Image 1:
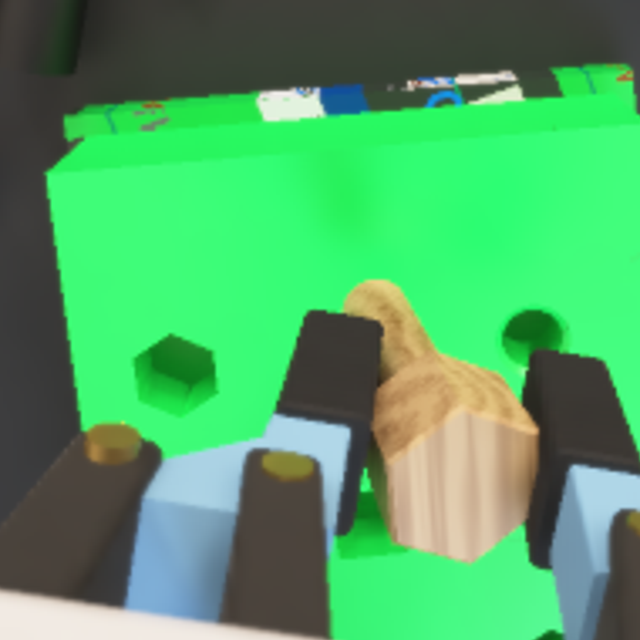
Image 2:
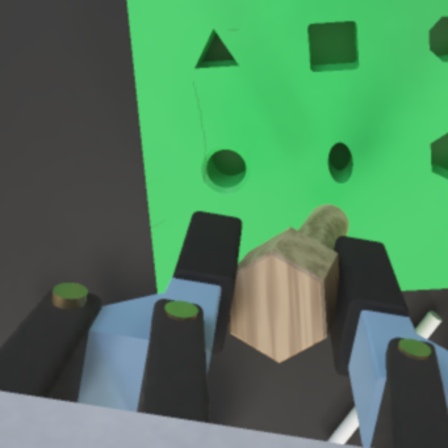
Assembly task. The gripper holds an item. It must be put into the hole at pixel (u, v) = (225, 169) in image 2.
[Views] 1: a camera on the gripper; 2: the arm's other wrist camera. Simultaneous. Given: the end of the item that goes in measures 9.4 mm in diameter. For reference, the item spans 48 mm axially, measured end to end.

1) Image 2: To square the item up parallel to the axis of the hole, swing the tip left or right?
left

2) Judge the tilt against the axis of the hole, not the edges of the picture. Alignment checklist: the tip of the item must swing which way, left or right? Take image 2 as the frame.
left

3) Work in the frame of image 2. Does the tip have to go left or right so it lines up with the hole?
left

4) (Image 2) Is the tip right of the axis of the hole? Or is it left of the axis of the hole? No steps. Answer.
right

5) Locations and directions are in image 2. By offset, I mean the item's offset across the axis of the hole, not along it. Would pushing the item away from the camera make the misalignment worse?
Yes
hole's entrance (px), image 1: [533, 341]
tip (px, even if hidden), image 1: [373, 307]
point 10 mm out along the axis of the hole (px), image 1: [542, 367]
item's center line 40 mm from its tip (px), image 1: [447, 449]
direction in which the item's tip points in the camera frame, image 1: [-0.29, -0.23, 0.93]
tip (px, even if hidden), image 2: [329, 223]
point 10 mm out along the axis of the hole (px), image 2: [220, 182]
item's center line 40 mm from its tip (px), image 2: [286, 290]
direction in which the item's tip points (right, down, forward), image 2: [0.23, -0.10, 0.97]
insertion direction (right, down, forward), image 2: [0.02, -0.16, 0.99]
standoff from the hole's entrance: 9.0 mm
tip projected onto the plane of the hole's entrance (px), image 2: [328, 209]
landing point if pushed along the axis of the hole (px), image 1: [373, 285]
